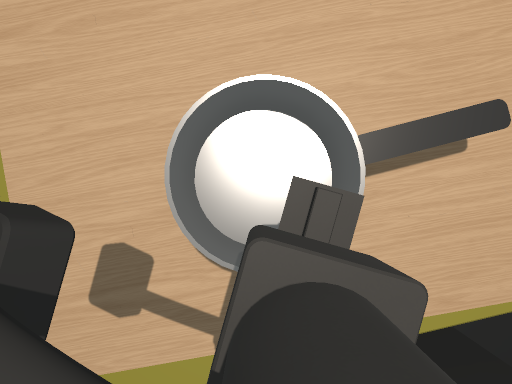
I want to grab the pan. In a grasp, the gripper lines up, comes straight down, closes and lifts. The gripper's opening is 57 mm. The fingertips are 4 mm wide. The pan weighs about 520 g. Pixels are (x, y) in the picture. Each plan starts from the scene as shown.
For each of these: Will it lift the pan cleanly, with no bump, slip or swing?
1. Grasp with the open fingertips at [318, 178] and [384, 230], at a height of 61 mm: No
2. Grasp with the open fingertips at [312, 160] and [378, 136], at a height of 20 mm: No
